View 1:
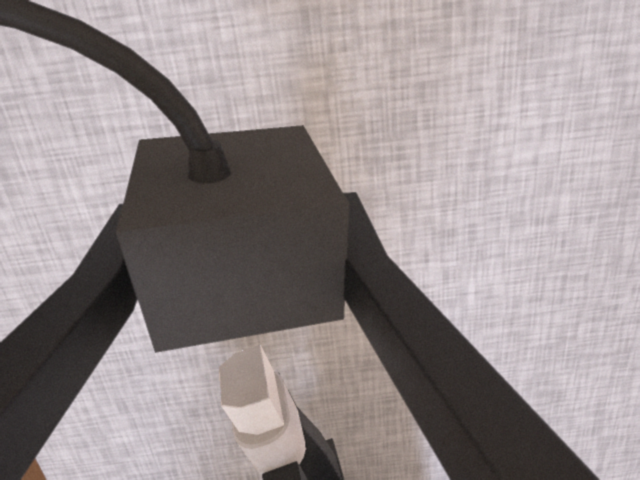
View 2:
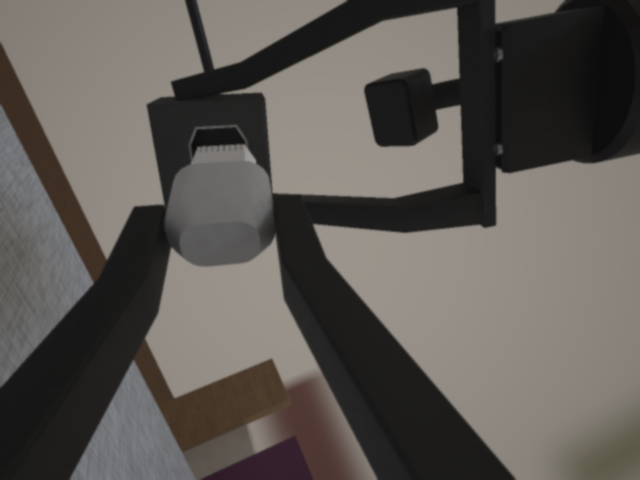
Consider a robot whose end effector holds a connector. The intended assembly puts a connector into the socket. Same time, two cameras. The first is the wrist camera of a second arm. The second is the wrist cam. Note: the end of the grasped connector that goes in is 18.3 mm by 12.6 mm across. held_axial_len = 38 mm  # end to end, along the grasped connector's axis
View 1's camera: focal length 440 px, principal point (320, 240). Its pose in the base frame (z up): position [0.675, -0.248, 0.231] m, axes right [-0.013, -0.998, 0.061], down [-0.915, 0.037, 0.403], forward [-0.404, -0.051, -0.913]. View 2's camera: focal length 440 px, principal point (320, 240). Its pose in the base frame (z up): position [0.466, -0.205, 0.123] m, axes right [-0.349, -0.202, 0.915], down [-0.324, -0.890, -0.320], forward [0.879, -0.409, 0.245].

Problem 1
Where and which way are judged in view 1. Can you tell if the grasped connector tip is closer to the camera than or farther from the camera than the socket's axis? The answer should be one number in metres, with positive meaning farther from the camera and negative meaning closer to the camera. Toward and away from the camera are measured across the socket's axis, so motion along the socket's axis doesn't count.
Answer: -0.0028
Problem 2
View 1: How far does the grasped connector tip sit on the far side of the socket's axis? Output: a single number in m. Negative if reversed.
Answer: -0.0028
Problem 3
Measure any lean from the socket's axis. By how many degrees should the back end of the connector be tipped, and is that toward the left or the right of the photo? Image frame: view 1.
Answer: 13°, toward the left.
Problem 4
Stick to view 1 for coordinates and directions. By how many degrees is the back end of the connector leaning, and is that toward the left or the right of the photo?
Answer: 13°, toward the right.
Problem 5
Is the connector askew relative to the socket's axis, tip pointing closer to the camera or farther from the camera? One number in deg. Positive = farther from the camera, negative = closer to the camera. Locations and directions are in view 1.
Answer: 0
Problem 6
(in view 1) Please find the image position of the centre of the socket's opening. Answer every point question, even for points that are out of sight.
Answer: (228, 289)
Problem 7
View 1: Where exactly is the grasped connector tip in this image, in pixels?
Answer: (242, 377)
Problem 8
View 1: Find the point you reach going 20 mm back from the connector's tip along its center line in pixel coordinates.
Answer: (264, 415)
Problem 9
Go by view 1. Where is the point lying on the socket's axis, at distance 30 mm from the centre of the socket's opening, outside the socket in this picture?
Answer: (241, 371)
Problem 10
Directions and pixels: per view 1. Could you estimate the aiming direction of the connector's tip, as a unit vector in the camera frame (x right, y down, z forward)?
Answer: [-0.22, -0.76, -0.61]
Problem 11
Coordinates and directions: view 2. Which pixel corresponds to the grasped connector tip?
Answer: (224, 165)
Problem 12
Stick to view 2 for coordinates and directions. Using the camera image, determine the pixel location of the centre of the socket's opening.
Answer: (218, 147)
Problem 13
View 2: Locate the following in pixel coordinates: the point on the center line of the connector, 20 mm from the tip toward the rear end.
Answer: (222, 201)
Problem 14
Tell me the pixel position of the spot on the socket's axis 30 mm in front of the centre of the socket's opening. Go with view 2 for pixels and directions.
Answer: (214, 167)
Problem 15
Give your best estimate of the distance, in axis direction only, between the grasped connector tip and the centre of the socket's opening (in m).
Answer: 0.0290
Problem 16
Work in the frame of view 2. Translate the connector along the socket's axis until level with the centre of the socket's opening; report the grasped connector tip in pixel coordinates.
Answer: (226, 146)
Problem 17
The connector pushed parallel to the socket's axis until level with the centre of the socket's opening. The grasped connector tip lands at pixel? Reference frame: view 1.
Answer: (229, 296)
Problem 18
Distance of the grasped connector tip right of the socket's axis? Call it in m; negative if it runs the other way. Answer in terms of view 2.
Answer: +0.0028
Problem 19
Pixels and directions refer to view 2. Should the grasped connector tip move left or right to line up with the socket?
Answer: Left
